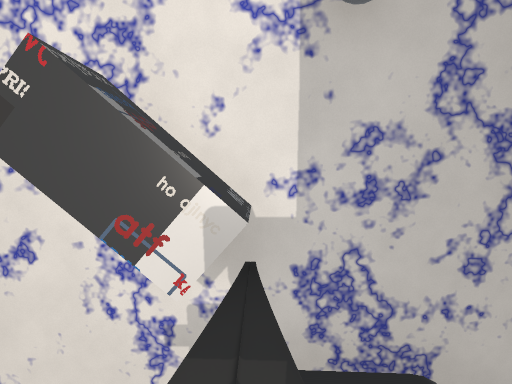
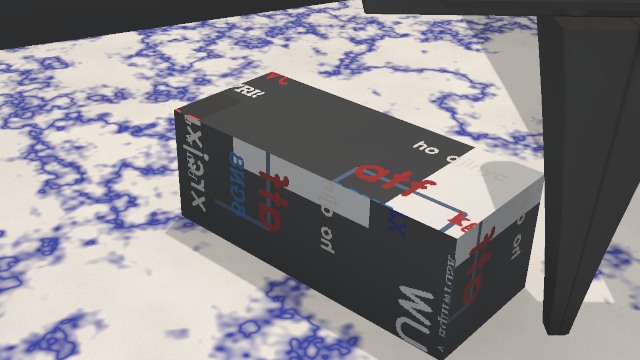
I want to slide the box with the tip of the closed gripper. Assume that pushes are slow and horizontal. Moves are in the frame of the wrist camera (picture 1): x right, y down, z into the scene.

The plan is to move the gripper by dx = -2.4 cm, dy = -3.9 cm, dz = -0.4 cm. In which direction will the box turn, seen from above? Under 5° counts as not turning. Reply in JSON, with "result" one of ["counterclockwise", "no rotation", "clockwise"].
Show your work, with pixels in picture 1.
The push goes from (250, 265) to (210, 201).
In picture 1, it goes mostly up.
The center of mass is at (134, 173). Projected to the push's height, it's at (145, 173).
The push's line passes right of the center of mass.
Pushing up, right of the center of mass, turns it counterclockwise.
Answer: {"result": "counterclockwise"}
